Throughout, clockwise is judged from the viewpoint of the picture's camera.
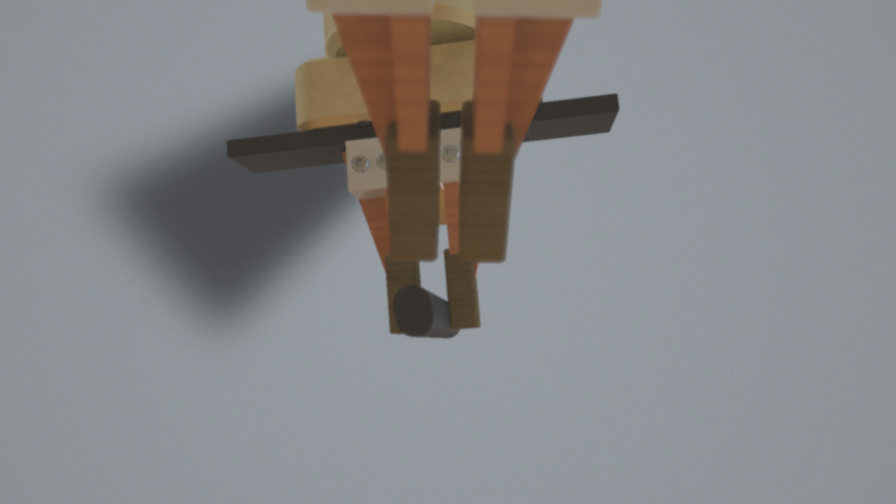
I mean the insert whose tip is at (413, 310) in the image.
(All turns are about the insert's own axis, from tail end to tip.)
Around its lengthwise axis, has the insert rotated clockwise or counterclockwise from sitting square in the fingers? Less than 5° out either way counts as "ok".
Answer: counterclockwise
